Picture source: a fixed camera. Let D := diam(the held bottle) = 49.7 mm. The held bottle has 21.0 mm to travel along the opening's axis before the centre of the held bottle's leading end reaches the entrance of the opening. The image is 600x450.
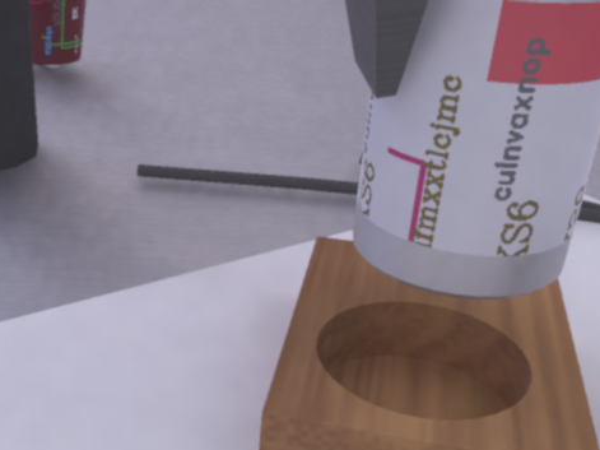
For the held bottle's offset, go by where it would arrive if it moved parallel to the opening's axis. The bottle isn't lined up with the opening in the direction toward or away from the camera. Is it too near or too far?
Too far
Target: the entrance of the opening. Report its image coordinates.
[421, 354]
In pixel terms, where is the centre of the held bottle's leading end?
[453, 252]
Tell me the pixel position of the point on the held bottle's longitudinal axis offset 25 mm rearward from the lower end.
[473, 155]
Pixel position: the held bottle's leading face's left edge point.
[361, 237]
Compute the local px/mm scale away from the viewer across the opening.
2.2
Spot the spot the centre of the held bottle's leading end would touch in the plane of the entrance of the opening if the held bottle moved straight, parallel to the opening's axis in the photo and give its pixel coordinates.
[439, 325]
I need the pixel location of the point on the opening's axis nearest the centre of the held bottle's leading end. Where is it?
[435, 278]
